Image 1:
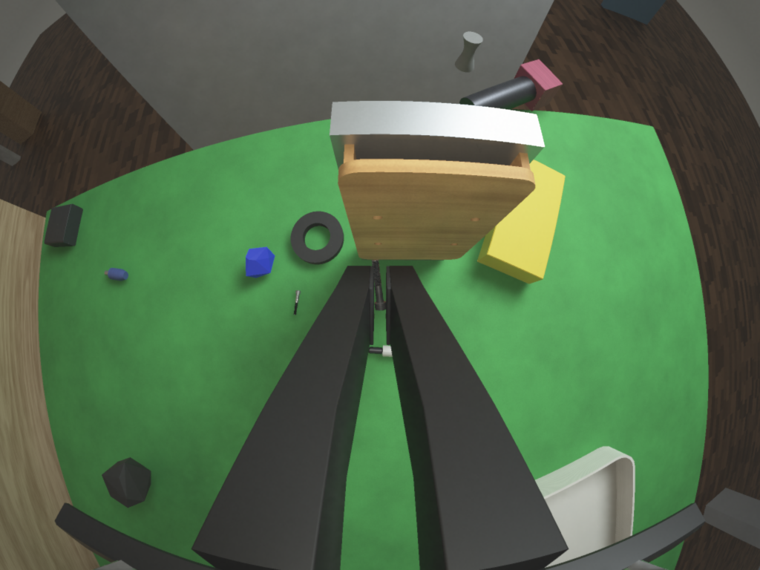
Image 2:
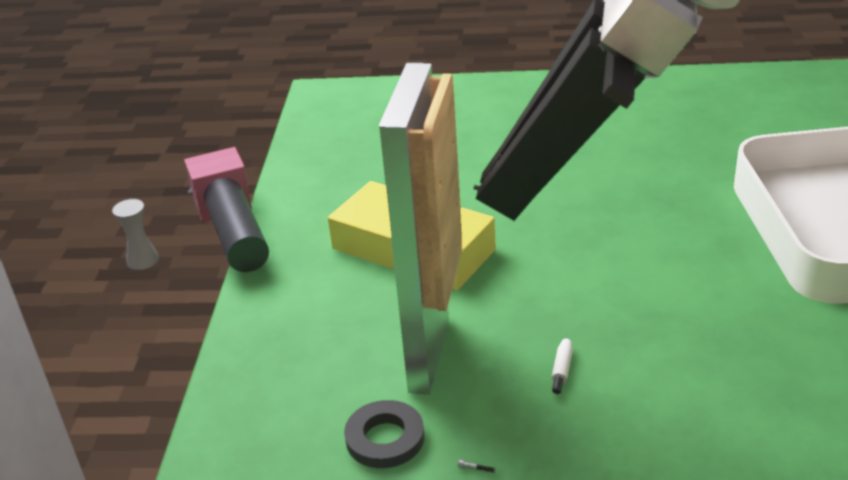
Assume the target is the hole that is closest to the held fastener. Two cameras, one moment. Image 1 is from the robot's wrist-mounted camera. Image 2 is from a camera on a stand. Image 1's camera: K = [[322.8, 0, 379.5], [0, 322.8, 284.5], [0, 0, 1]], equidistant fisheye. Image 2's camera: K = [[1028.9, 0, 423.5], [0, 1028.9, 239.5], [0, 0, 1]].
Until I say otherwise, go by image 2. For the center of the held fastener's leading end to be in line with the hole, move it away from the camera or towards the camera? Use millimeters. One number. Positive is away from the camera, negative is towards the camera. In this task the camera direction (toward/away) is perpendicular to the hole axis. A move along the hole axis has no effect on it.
1
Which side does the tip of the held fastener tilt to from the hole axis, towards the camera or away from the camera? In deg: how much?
Hard to tell from this view: probably between 38.0° towards and 4.0° towards. A closer look or another angle would help.
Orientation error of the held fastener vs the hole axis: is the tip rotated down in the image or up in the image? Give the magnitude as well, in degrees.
Can't tell exactly from this view: somewhere between 31.0° up and 3.0° down. I'd look again from closer, or from another side.
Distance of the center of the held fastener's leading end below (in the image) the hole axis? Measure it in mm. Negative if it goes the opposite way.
0
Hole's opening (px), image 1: (377, 217)
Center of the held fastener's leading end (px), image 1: (375, 259)
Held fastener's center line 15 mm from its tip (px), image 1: (379, 297)
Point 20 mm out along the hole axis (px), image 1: (377, 266)
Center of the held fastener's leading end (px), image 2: (473, 186)
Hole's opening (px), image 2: (440, 184)
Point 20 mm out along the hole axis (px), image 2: (479, 186)
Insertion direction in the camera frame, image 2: [-0.98, -0.05, 0.19]
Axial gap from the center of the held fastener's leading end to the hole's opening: 17 mm
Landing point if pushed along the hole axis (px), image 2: (440, 185)
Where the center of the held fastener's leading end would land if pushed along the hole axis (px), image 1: (375, 217)
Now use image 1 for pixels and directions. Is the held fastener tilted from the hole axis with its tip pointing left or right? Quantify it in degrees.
6.9° left
